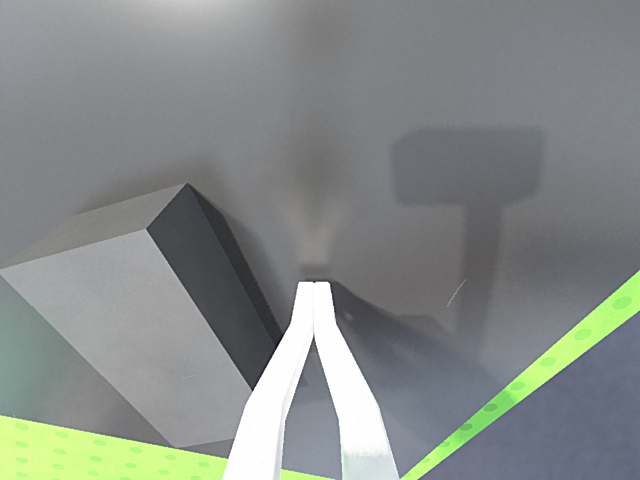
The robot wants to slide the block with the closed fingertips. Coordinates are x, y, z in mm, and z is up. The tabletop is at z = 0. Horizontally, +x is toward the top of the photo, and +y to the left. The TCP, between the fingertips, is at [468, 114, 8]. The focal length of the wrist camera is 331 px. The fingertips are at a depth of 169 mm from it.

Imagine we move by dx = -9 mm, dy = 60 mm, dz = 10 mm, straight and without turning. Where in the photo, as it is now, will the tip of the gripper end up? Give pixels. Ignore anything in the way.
[193, 316]

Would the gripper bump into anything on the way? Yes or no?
Yes
